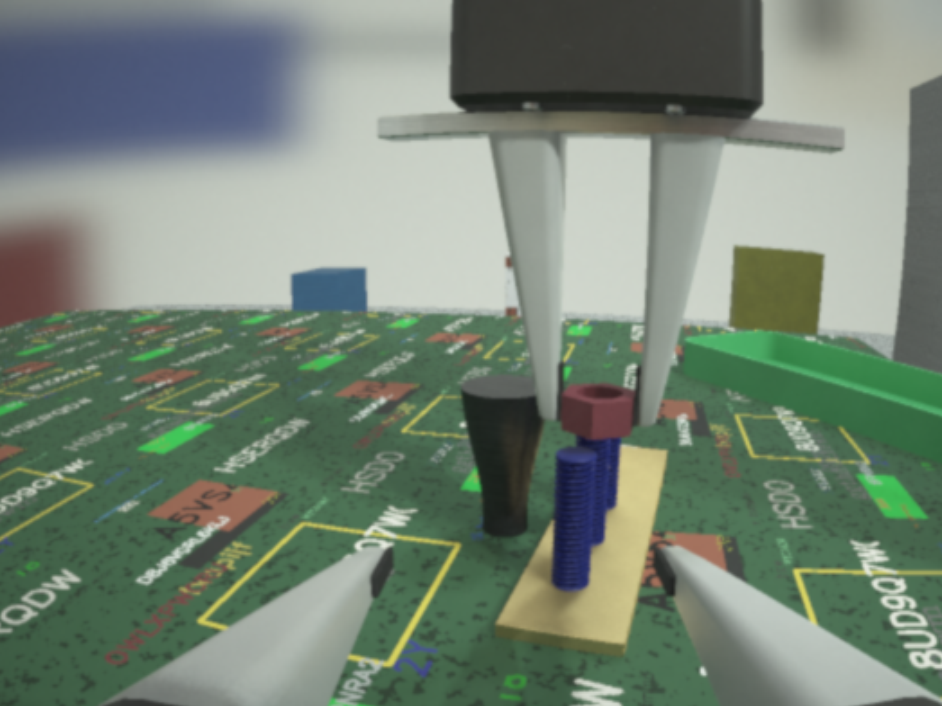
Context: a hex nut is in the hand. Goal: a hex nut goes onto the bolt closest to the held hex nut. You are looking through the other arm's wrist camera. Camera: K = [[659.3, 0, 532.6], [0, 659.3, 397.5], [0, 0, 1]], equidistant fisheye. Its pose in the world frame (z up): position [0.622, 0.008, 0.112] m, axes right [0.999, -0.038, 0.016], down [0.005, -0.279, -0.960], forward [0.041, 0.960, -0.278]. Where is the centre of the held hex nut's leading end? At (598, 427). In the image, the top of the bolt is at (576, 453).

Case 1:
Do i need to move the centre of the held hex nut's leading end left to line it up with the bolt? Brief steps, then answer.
Lower end at (598, 427), bolt at (576, 453)
Gap along the axis ≈ 6.3 mm
Pushed straight on, it lands at (597, 448)
Its miss has a component of 21.0 px right
Scale that way ≈ 3.56 px/mm
Offset = 21.0 / 3.56 = 5.9 mm
Answer: Yes

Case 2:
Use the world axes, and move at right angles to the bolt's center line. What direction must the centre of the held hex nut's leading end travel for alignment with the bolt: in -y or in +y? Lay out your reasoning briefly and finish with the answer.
Move right ≈ -5.9 mm, along [0.99, -0.13, 0.00]
Move away from the camera ≈ -4.5 mm, along [0.13, 0.99, 0.00]
y: -5.9 × -0.13 + -4.5 × 0.99 = -3.7 mm
Answer: -y

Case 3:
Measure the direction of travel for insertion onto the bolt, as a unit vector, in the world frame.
[0.00, 0.00, -1.00]

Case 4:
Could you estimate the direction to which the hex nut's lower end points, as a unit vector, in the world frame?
[0.00, 0.00, -1.00]

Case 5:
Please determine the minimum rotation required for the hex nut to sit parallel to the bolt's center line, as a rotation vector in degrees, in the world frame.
[0, 0, 0]

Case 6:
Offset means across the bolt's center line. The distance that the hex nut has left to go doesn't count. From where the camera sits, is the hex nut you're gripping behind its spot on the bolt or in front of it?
Behind

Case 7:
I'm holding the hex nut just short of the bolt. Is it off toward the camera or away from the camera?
It's off away from the camera.

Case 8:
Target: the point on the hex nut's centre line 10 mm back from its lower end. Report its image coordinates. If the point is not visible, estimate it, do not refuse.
(600, 393)

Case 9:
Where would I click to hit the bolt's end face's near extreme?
(575, 460)

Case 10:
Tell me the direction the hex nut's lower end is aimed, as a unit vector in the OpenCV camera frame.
[-0.02, 0.96, 0.28]

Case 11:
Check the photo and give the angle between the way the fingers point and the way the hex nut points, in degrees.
0°
